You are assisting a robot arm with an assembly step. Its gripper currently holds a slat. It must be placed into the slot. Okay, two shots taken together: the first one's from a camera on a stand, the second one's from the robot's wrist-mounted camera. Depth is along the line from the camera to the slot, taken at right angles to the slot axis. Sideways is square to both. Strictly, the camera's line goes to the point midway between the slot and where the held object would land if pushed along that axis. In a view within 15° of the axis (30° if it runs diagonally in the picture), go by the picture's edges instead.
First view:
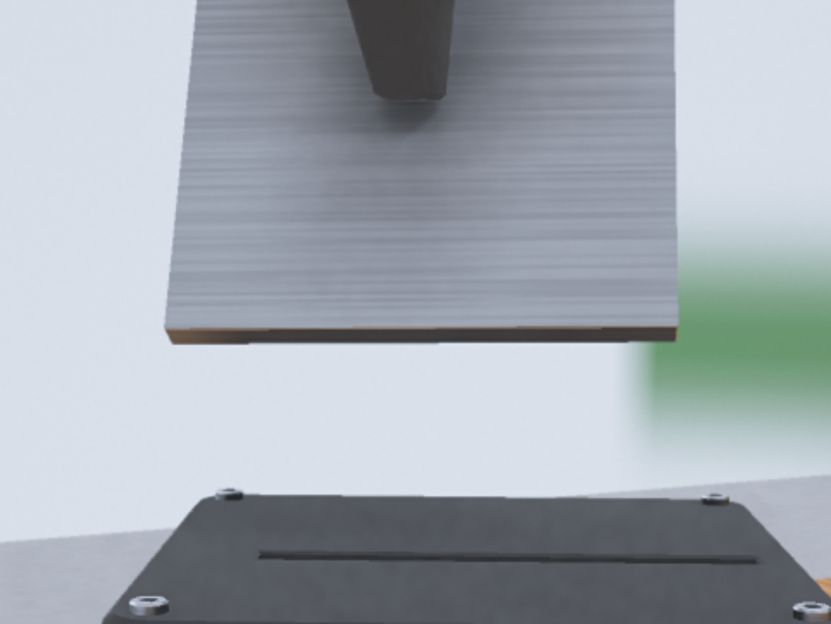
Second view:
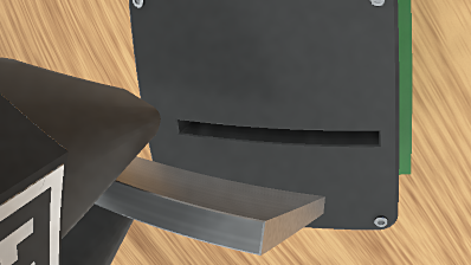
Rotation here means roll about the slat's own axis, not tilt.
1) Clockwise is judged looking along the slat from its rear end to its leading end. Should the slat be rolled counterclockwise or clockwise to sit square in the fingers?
clockwise

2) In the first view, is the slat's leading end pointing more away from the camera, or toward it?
toward
